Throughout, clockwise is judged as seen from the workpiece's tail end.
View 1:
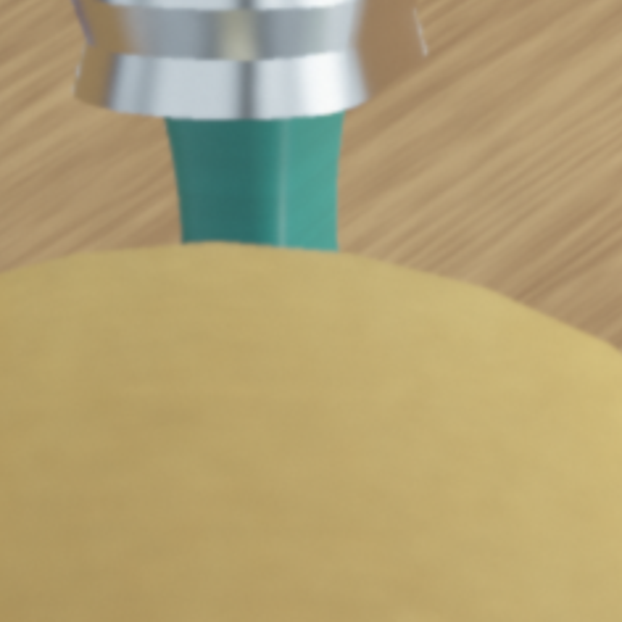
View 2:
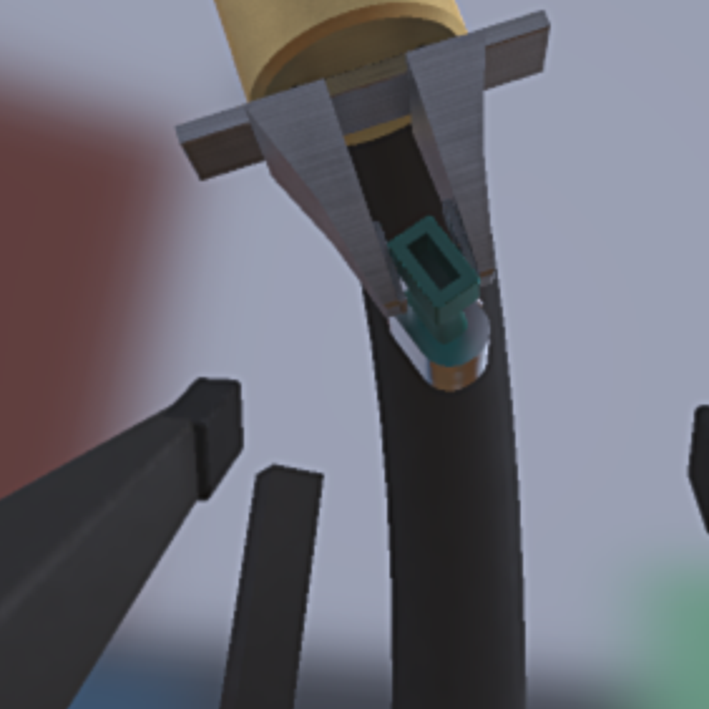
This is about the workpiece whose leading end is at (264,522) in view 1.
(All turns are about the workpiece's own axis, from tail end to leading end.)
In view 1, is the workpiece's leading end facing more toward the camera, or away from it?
Away
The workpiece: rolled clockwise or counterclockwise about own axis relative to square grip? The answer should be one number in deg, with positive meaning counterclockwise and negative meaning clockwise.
-17
